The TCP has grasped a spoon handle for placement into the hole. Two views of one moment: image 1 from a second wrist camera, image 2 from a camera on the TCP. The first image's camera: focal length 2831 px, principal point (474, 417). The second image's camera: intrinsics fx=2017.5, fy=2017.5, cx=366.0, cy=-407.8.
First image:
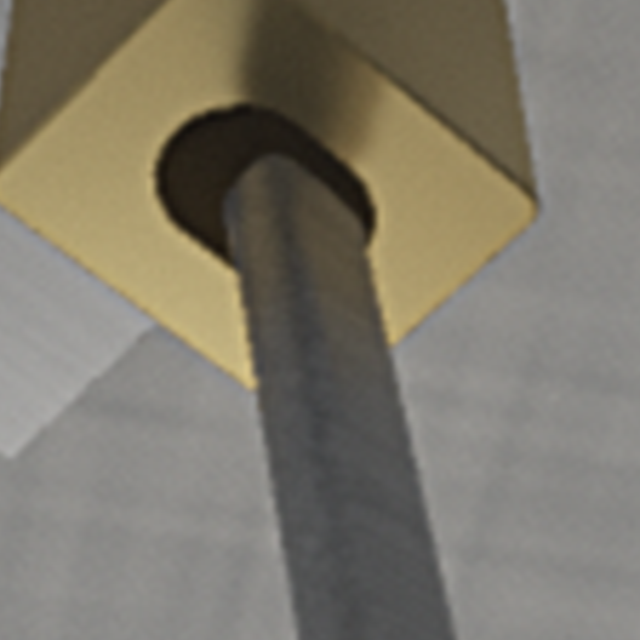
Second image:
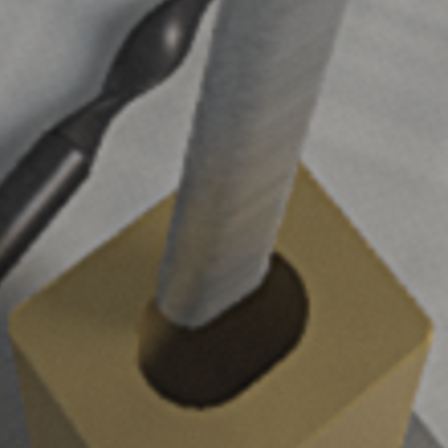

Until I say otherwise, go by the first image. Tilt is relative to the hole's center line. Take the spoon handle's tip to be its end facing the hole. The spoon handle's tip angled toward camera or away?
toward
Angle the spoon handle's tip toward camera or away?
away
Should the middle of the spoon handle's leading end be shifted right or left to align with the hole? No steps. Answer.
Left
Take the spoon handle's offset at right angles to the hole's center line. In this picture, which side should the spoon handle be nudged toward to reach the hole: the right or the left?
It should be nudged toward the left.
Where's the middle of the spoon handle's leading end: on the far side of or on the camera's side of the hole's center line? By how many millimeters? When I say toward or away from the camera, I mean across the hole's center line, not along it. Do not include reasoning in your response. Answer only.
Camera's side, 1.7 mm
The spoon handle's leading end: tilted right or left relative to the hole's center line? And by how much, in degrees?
Left, 6°
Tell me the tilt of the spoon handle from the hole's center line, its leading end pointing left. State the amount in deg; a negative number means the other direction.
+6
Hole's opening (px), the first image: (265, 199)
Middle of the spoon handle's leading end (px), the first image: (288, 187)
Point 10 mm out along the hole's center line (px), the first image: (266, 283)
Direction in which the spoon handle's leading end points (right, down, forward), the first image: [-0.16, -0.64, 0.75]
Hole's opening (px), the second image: (222, 324)
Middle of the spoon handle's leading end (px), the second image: (205, 298)
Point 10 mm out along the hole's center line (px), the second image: (224, 282)
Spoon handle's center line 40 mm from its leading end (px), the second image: (270, 52)
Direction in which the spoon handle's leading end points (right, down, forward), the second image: [-0.17, 0.68, 0.71]
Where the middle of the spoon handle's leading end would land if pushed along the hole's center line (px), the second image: (205, 304)
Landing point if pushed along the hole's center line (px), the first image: (287, 176)
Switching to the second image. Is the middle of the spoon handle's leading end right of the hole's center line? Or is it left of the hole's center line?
Left
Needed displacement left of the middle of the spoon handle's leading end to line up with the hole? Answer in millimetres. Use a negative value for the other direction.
-1.5
